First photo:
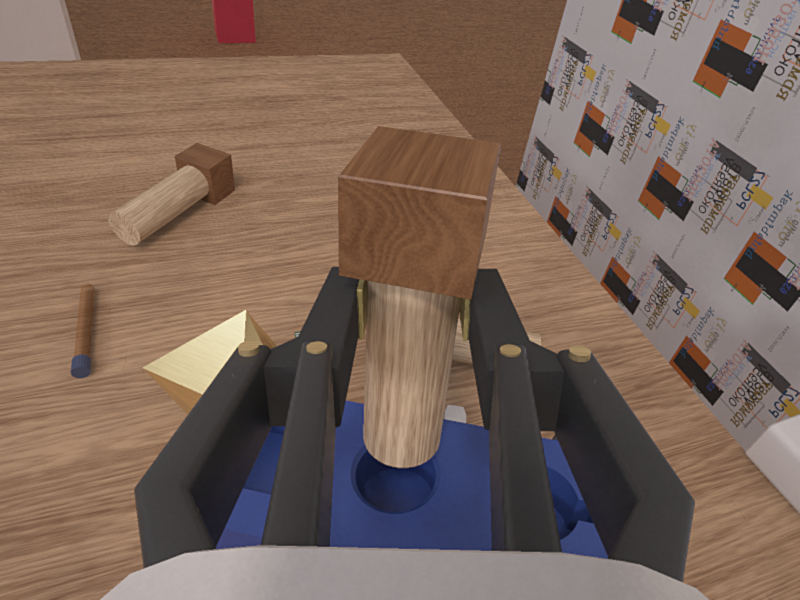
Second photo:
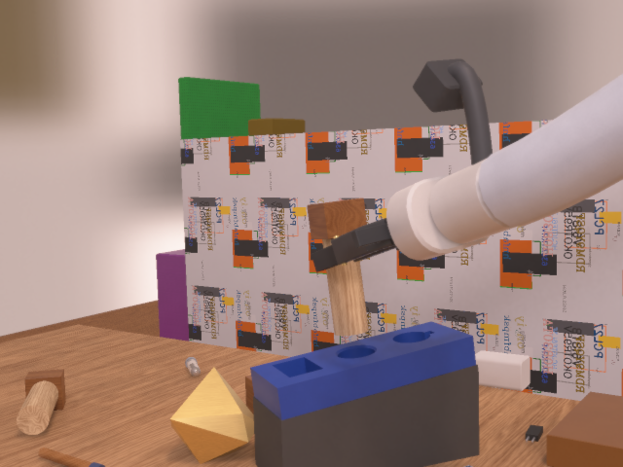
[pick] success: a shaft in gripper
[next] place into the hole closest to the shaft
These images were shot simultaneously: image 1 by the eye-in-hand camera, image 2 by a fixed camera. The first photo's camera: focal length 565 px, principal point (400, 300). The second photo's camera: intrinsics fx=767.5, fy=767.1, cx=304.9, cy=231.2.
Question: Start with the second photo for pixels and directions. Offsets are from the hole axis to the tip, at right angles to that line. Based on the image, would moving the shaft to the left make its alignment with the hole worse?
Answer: Yes
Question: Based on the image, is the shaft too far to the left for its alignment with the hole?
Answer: Yes
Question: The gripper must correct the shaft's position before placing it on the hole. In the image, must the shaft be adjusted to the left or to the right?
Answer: To the right
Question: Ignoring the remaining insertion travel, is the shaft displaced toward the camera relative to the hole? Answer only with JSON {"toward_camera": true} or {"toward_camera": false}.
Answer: {"toward_camera": false}
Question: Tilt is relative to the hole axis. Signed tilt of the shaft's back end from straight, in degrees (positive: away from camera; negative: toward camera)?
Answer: +6°
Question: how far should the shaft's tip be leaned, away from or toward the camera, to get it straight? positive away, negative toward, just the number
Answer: +6°
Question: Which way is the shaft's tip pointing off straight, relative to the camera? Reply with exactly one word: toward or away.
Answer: toward
